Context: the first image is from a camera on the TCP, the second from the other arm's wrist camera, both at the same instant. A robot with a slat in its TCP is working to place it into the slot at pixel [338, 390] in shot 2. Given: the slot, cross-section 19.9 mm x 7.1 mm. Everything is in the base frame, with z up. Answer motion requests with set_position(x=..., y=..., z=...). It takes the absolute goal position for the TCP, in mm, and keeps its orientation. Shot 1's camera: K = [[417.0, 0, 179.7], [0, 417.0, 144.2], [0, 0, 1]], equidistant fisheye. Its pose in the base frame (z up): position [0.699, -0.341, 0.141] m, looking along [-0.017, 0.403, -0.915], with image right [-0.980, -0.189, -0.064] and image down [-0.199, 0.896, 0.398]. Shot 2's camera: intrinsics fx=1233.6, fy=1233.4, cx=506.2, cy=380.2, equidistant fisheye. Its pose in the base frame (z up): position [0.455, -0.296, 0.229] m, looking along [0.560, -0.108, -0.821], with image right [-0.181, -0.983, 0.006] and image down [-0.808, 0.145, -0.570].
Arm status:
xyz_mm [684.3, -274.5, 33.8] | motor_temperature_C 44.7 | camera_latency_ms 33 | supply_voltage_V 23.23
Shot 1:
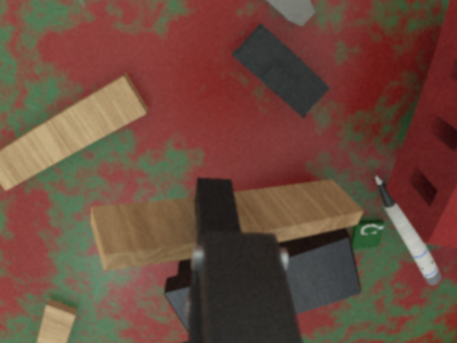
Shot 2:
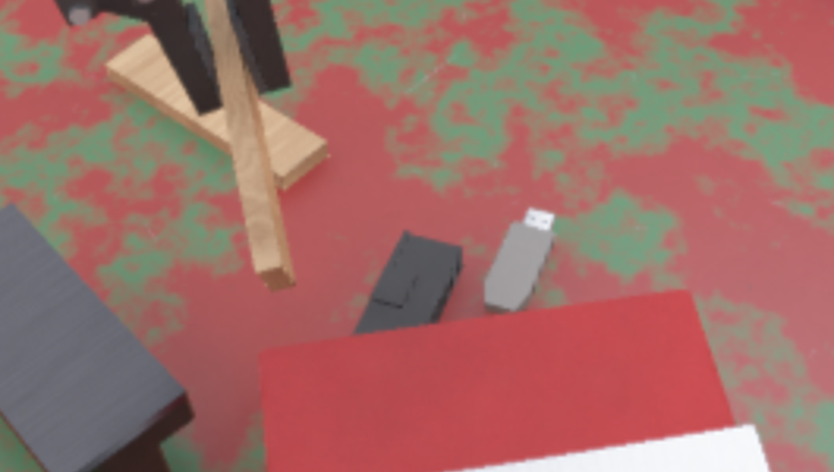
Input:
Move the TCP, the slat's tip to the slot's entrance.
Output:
set_position(x=653.6, y=-285.3, z=31.2)
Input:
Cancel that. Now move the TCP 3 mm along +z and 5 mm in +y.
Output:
set_position(x=684.3, y=-269.5, z=36.8)
